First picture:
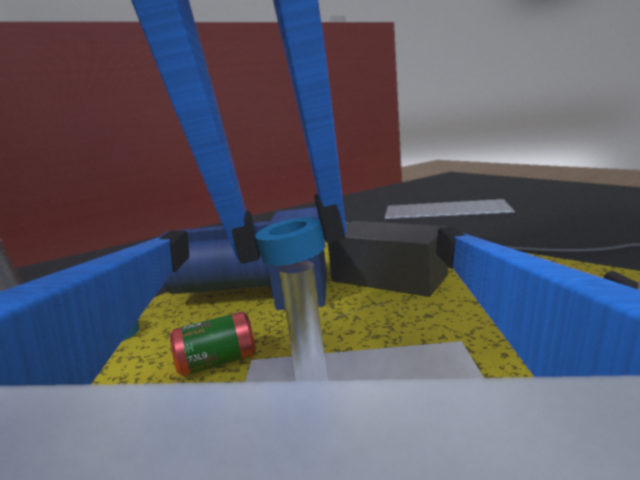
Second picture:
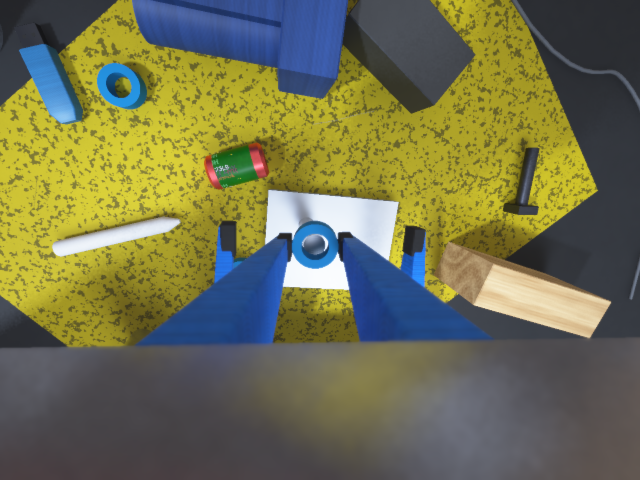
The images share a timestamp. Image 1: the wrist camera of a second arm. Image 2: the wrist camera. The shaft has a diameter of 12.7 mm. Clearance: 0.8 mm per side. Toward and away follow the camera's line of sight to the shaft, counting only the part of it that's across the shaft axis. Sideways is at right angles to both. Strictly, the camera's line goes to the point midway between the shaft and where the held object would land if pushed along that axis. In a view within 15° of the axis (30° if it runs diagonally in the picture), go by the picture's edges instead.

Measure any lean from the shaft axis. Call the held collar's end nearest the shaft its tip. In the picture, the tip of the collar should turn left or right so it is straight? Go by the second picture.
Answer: left
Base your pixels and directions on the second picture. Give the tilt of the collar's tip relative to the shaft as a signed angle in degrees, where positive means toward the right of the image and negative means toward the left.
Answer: +5.9°
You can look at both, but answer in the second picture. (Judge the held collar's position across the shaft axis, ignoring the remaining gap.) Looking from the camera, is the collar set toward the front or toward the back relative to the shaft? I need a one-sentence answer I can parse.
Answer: It is set toward the front.
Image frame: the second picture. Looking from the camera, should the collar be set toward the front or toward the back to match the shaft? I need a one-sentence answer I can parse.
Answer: It should be set toward the back.
